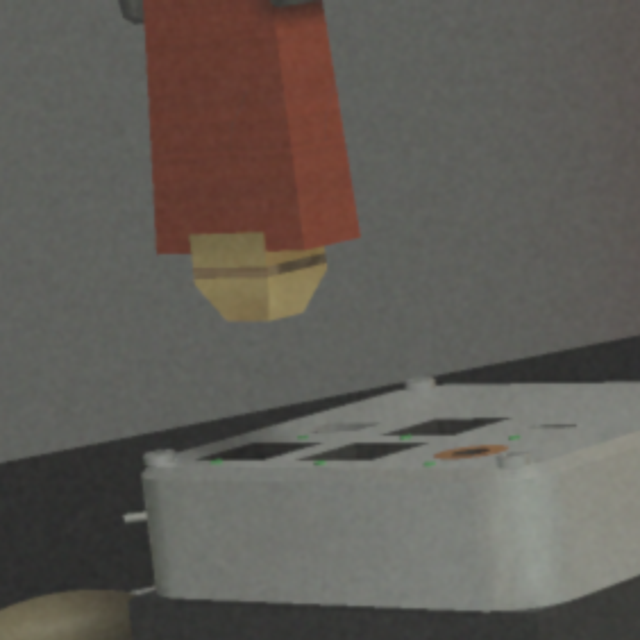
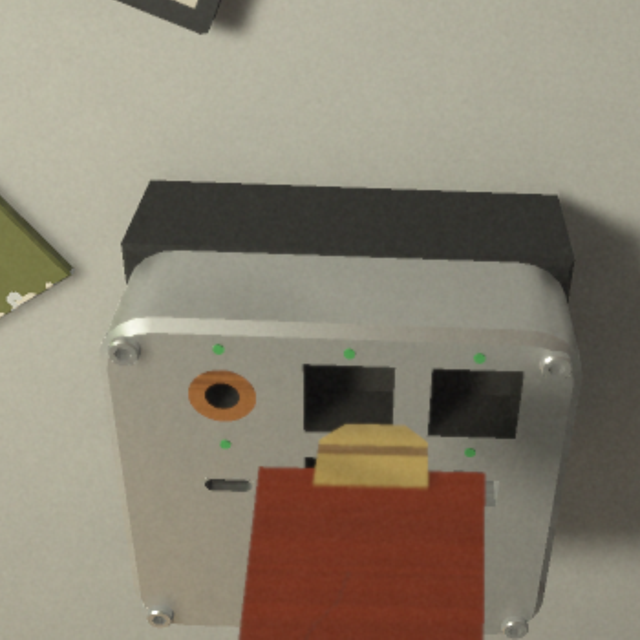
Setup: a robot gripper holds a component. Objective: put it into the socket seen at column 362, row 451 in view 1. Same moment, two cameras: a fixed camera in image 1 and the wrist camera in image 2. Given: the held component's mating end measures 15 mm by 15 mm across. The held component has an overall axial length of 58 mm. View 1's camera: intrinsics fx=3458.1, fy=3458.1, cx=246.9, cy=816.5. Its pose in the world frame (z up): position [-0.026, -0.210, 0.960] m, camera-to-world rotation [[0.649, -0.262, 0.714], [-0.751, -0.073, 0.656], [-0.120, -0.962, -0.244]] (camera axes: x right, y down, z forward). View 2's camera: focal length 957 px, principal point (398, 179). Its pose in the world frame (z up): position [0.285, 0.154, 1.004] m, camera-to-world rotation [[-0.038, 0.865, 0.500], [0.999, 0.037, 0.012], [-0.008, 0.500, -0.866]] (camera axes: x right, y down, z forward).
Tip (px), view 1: (265, 317)
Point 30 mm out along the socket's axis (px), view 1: (341, 266)
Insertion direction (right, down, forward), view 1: [0.12, 0.96, 0.24]
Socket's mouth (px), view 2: (348, 400)
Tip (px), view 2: (375, 446)
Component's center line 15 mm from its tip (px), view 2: (370, 529)
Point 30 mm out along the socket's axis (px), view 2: (338, 540)
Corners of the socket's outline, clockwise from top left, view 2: (302, 364), (395, 367), (392, 434), (304, 432)
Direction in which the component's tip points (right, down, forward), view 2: [0.02, -0.50, 0.87]
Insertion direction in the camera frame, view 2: [0.01, -0.50, 0.87]
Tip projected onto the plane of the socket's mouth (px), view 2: (379, 339)
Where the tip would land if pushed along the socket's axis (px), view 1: (283, 467)
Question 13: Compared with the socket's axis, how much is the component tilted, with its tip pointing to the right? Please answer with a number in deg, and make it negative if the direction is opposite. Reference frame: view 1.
-1
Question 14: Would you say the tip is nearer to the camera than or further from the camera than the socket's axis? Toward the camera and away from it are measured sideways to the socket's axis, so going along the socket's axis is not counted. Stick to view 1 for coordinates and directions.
Nearer
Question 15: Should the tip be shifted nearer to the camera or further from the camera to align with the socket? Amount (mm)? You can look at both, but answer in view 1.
7 mm further
